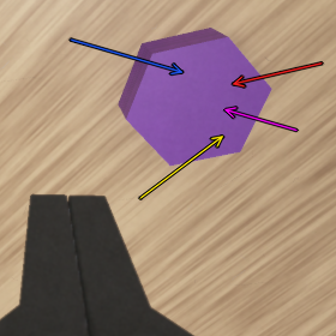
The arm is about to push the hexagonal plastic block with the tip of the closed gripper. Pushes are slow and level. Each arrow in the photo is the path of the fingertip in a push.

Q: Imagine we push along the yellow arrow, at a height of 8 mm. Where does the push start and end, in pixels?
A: From (140, 198) to (222, 136)

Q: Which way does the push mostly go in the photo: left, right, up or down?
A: right

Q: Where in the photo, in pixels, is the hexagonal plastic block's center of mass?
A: (190, 96)

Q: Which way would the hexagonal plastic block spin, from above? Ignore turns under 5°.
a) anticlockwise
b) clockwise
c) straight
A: a
